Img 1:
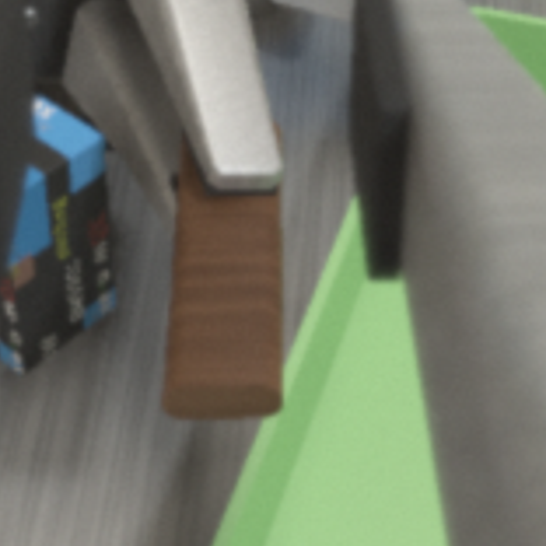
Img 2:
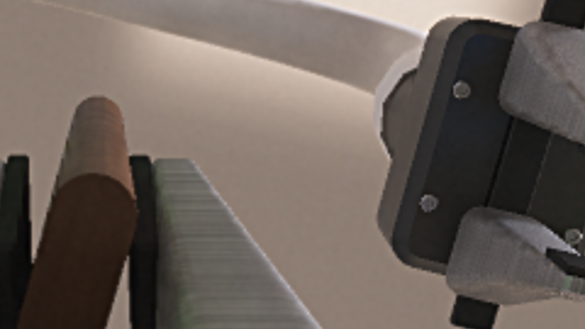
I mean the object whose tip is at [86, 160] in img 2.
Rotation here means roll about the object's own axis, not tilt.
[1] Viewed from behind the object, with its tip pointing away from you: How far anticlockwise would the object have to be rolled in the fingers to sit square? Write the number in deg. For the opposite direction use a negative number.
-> 15.8
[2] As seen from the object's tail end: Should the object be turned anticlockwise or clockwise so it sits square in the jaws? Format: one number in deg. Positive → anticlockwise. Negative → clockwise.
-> 15.8
